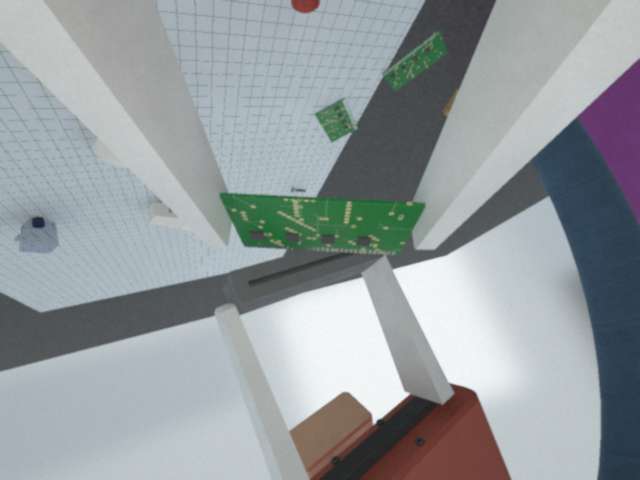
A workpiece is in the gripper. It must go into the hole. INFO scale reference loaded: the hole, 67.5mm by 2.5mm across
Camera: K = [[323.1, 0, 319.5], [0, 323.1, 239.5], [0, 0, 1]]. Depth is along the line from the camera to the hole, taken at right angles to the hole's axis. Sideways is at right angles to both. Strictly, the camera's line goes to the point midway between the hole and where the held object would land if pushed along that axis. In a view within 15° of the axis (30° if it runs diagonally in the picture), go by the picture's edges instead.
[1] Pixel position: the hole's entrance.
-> [315, 262]
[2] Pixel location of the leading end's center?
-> [321, 249]
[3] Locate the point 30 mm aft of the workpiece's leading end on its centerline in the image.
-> [321, 214]
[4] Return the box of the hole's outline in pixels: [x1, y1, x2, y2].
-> [249, 244, 369, 285]
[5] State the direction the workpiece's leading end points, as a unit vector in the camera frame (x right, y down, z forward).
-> [0.00, 0.44, 0.90]
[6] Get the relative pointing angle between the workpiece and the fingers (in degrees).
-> 0.0°
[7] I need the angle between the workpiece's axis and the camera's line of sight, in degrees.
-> 24.3°
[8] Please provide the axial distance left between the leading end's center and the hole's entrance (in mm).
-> 17 mm
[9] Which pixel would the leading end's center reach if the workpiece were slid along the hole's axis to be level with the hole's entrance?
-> [308, 264]
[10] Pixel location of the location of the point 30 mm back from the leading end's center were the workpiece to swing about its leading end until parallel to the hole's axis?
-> [352, 214]
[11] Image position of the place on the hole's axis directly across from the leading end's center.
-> [329, 248]
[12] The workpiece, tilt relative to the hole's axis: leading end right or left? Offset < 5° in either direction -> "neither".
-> Right
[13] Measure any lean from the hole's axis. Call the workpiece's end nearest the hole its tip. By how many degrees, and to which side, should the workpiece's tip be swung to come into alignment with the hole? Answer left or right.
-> 15.3 degrees, left
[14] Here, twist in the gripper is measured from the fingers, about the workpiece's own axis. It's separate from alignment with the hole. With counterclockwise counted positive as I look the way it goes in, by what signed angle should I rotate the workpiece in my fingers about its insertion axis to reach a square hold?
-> 2.6°
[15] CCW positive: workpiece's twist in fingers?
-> -2.6°
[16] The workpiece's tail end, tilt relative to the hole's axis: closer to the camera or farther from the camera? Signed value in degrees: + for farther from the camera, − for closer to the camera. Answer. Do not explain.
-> -15.1
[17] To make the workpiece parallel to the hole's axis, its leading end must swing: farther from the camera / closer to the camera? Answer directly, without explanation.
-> Closer
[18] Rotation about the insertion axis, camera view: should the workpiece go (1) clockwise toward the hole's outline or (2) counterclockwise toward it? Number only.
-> 2
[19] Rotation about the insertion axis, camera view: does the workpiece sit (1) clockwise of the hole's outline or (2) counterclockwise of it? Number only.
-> 1
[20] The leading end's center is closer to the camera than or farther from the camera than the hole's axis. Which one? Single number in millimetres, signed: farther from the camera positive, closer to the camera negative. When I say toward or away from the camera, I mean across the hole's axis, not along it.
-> -3
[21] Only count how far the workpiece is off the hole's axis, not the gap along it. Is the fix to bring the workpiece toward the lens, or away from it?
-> Away from the lens, 3 mm.
